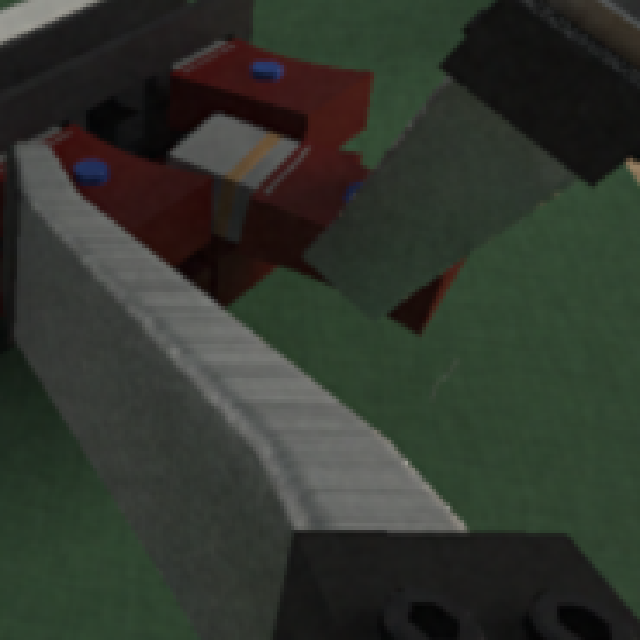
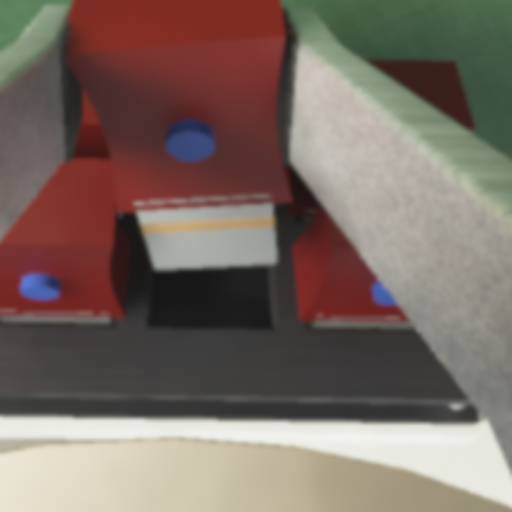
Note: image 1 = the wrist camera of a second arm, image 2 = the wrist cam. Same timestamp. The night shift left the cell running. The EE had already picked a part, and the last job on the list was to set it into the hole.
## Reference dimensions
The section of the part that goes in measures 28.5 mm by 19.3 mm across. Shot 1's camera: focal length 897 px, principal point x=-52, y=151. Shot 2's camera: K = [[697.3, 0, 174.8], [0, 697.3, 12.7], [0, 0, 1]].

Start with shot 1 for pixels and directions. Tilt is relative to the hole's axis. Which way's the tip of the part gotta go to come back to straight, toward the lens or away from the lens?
Away

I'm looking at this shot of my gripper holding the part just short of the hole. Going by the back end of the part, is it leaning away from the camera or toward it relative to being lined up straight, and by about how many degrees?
Away from the camera, 11°

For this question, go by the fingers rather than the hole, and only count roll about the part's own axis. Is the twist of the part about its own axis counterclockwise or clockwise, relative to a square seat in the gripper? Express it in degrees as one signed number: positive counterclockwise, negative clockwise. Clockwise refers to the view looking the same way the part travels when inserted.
-1

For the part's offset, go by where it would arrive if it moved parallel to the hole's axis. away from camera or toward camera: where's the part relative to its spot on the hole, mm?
away from camera, 2.1 mm

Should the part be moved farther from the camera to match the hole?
No

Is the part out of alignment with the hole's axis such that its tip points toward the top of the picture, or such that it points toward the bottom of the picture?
up

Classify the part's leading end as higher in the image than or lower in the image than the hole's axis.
lower

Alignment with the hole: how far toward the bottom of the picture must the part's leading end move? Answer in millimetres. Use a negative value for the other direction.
-2.9

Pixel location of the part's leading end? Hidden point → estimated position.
x=187, y=159

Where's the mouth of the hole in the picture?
x=123, y=126

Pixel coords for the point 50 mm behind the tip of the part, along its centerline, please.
x=357, y=228

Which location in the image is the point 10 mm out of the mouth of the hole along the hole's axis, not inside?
x=149, y=135

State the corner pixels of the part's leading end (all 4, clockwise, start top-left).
x=168, y=153, x=214, y=114, x=204, y=164, x=160, y=205

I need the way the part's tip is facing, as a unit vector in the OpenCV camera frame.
[-0.76, -0.36, 0.55]

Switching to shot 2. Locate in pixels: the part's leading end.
x=215, y=231

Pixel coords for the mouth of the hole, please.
x=211, y=280

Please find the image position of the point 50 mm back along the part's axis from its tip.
x=190, y=97

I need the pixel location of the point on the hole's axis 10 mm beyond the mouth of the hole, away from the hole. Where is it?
x=213, y=266

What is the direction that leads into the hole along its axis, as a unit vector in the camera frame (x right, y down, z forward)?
[0.00, 0.64, 0.77]

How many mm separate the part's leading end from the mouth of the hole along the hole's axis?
23.9 mm

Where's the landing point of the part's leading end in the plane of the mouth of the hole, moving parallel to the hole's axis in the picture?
x=211, y=267

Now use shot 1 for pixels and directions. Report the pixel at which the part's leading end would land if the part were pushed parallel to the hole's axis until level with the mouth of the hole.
x=123, y=136

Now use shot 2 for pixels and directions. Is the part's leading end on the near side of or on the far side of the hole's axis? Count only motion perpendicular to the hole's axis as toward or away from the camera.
far side

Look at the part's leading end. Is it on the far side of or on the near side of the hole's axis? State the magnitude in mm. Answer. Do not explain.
far side, 3.6 mm
